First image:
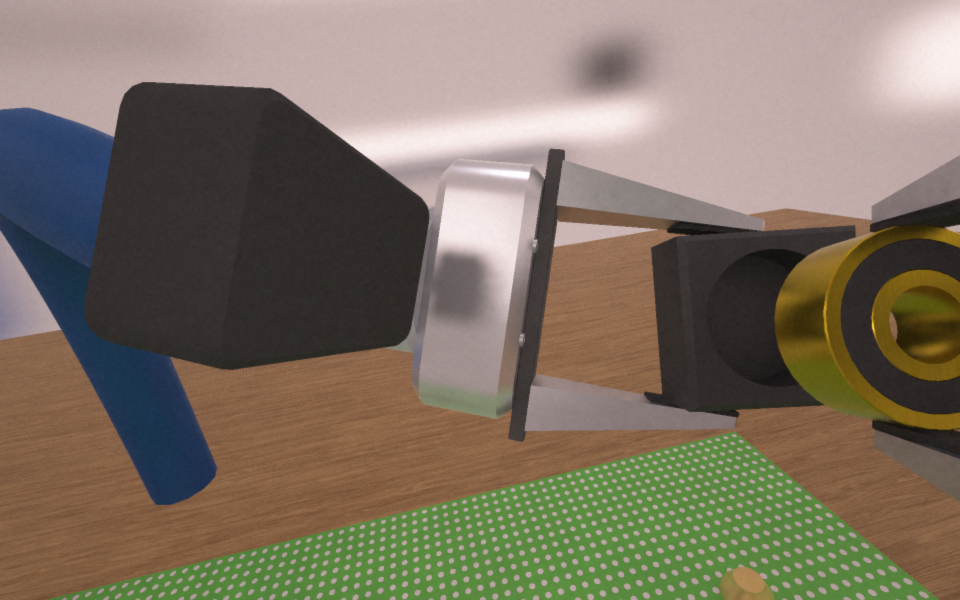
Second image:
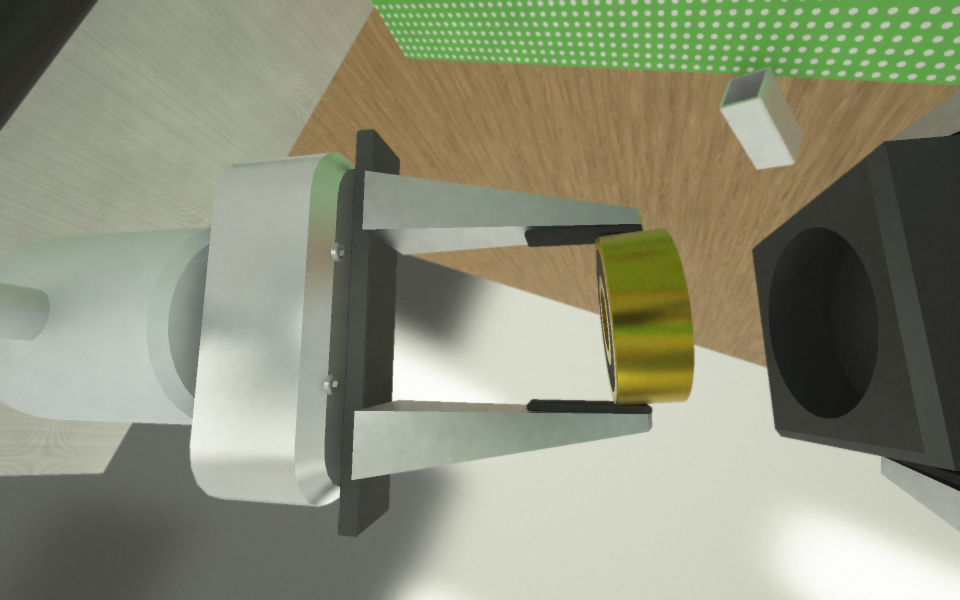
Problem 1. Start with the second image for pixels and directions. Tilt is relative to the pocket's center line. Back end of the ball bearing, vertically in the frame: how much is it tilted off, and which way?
4.4°, down
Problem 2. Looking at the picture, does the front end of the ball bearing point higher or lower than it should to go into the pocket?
higher
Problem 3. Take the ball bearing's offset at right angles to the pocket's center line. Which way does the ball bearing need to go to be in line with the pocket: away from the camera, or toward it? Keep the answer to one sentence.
It needs to go toward the camera.
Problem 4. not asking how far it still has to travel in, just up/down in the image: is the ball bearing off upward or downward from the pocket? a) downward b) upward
b
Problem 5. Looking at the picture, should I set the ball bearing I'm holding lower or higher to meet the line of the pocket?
lower
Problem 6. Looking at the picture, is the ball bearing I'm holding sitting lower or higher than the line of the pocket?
higher
